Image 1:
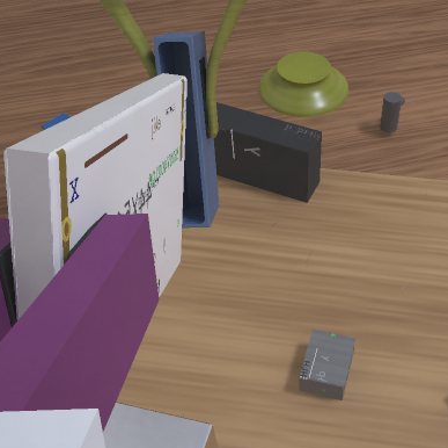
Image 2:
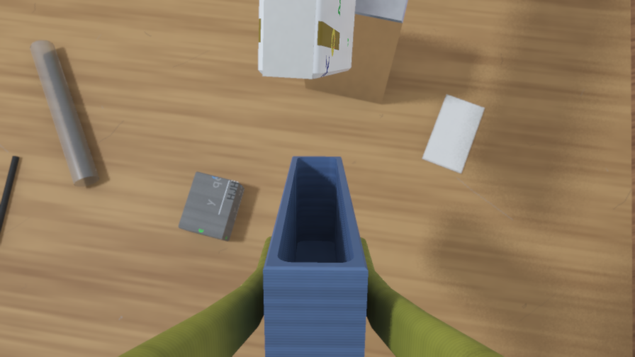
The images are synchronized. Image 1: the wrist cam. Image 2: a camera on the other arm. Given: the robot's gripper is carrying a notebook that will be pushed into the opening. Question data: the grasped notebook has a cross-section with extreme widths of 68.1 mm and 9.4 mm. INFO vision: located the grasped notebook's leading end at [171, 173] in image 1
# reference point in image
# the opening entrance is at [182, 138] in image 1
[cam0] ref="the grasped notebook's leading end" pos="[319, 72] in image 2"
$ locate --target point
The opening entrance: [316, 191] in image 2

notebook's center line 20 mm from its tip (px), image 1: [156, 189]
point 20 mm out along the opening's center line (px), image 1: [172, 149]
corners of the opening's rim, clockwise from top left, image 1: [157, 42], [188, 41], [205, 223], [177, 224]
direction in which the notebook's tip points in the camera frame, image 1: [0.06, -0.41, 0.91]
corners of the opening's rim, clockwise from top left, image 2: [297, 156], [336, 157], [355, 263], [276, 262]
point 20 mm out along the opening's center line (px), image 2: [317, 98]
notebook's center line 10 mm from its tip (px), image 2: [321, 24]
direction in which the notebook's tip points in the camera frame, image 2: [-0.05, 0.96, 0.26]
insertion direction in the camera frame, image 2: [-0.01, 0.96, 0.26]
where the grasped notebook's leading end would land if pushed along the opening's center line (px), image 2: [317, 182]
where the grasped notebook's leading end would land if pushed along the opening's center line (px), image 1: [184, 157]

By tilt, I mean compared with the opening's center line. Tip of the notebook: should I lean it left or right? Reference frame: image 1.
Left.

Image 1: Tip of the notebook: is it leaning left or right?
Right.

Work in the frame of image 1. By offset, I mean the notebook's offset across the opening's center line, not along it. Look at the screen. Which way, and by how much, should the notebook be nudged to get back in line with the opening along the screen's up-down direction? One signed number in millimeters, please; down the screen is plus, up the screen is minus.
-7.4 mm

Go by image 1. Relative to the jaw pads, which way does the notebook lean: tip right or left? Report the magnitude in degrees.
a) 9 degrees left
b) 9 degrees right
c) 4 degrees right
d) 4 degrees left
c

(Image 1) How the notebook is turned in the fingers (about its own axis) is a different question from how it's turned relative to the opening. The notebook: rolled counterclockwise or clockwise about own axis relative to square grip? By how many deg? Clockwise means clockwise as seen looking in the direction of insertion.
8 degrees clockwise

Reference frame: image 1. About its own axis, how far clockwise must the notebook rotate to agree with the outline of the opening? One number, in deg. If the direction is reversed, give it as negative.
-8

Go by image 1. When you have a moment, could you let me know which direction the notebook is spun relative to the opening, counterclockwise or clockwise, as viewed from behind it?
Clockwise

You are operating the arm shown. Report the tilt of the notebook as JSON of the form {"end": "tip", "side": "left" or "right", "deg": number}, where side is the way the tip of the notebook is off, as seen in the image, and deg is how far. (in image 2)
{"end": "tip", "side": "left", "deg": 2}
